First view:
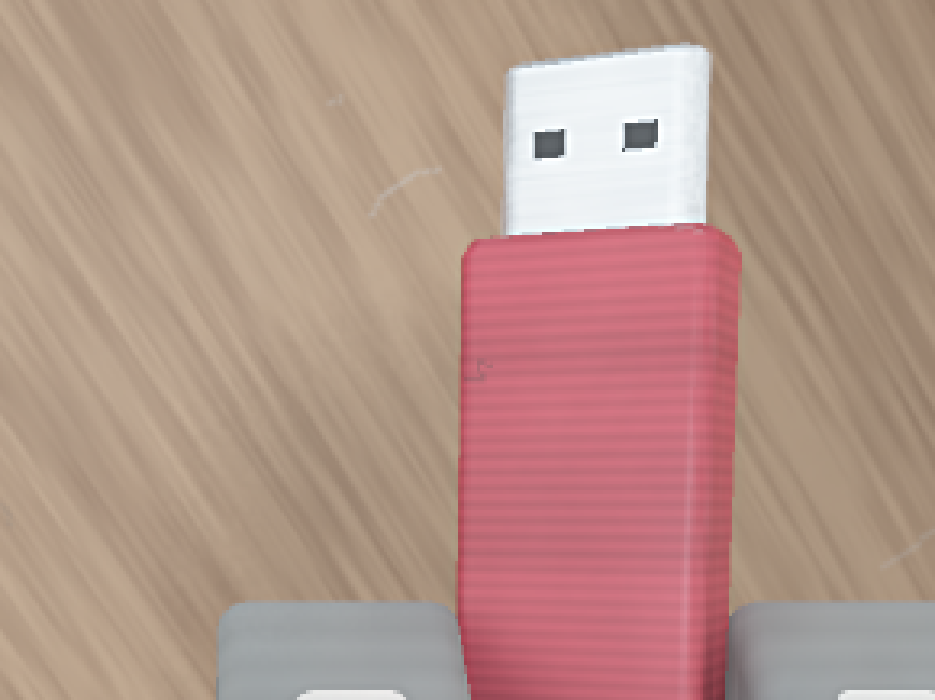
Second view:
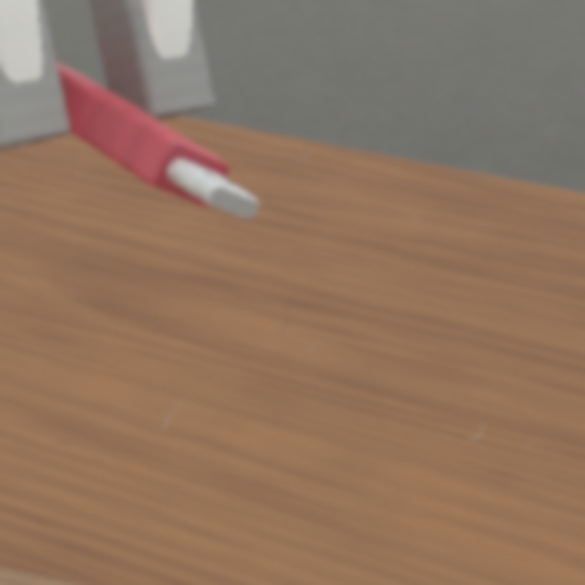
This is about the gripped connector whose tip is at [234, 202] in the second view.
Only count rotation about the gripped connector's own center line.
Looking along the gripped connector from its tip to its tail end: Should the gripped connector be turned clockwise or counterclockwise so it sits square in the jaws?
Counterclockwise
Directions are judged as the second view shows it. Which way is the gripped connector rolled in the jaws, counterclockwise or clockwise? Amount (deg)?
Clockwise, 27.5°
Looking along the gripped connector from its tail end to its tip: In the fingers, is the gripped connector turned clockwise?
No
